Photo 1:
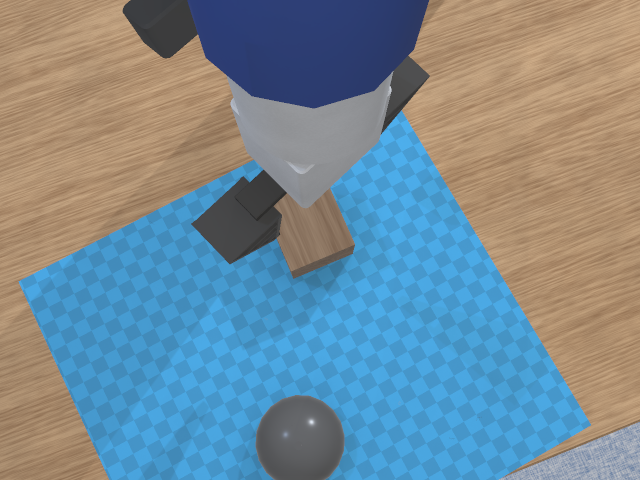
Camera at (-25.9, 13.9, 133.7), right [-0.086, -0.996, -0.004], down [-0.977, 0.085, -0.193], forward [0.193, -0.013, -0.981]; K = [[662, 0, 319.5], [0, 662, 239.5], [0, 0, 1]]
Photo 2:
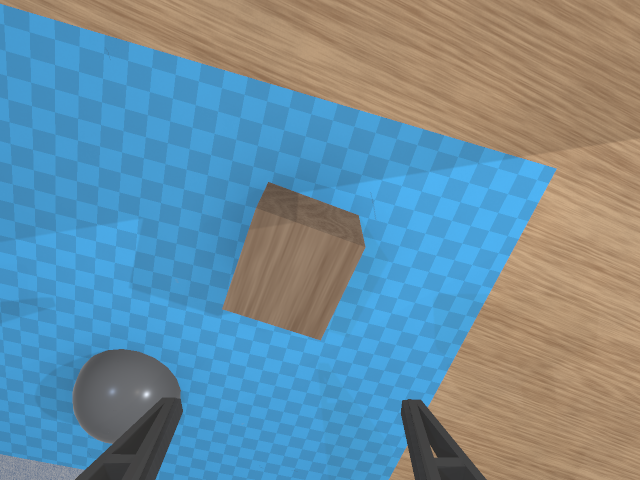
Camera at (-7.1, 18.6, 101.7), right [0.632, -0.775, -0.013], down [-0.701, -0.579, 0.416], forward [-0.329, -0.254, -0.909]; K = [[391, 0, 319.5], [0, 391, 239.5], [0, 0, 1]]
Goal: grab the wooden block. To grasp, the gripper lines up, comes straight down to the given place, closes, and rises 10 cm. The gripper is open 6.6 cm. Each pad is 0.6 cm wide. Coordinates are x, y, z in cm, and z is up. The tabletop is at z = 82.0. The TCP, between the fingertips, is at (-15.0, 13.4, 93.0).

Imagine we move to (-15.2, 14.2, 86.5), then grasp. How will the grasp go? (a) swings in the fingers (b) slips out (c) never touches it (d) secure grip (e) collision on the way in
c
